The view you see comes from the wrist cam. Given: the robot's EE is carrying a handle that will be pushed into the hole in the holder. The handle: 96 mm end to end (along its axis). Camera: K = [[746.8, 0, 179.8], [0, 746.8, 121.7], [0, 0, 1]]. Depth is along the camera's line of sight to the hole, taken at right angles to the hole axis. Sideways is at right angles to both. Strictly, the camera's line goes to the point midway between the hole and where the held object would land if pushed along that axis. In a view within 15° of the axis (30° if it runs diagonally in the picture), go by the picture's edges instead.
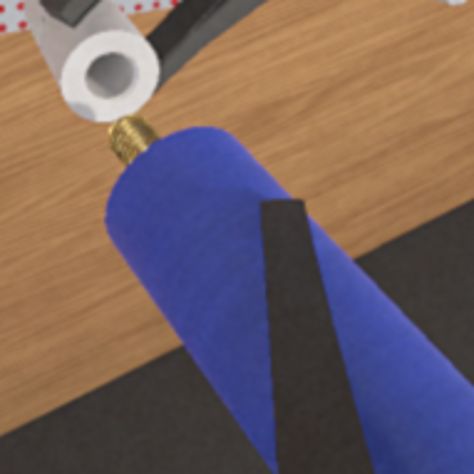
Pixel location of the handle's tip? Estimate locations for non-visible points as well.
(126, 131)

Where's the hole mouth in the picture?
(110, 77)

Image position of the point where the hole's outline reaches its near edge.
(99, 58)

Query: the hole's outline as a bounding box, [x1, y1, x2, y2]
[85, 54, 135, 100]

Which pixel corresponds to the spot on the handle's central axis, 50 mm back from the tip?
(259, 293)

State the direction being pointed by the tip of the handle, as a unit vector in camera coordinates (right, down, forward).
[-0.49, -0.53, 0.69]

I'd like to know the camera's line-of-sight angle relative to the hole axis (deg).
31 degrees

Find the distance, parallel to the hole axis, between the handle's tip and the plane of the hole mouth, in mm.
12.6 mm

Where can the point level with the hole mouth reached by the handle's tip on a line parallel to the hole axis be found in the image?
(110, 104)

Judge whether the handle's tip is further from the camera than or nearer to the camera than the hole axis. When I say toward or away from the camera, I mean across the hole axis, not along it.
Further

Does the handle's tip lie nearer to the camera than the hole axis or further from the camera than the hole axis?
Further

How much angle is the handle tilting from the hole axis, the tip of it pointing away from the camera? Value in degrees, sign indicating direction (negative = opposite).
-9

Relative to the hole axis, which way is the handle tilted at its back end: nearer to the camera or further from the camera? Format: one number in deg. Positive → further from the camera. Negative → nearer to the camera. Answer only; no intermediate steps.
9

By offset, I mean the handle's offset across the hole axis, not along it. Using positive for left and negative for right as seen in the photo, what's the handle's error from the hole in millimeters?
+3.1 mm
